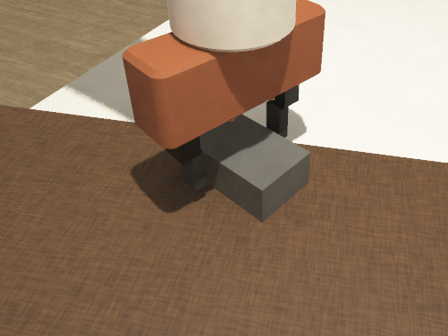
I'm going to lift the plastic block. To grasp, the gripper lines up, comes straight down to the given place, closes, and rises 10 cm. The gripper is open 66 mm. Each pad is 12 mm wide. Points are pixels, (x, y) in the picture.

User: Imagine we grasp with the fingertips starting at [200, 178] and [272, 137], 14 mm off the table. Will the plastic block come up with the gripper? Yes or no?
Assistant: Yes
